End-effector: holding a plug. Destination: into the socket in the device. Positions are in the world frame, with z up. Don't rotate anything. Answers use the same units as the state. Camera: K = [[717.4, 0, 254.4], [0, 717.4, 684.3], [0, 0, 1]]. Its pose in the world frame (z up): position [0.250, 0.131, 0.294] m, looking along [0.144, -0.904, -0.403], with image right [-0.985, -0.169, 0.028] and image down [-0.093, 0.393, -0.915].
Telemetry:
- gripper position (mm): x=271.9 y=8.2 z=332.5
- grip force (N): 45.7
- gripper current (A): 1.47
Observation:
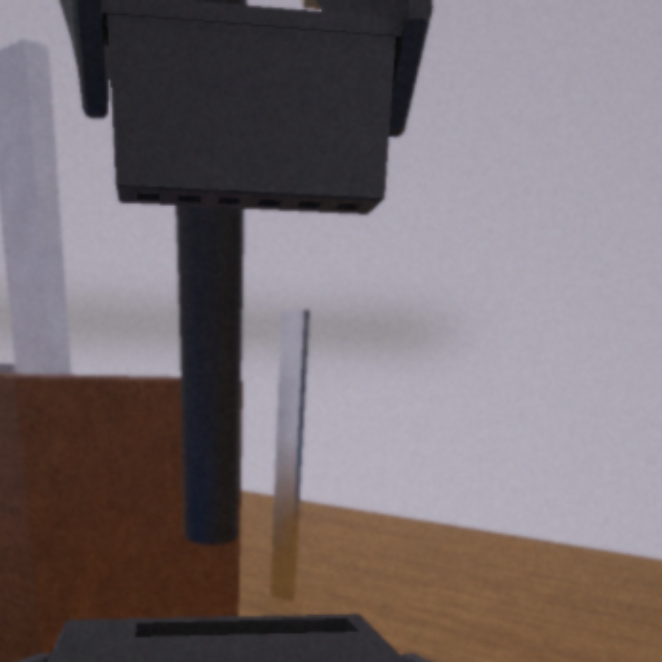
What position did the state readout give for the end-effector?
x=271.9 y=8.2 z=332.5

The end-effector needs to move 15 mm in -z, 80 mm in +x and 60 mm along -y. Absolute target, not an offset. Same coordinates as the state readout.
x=351.9 y=-51.8 z=317.5
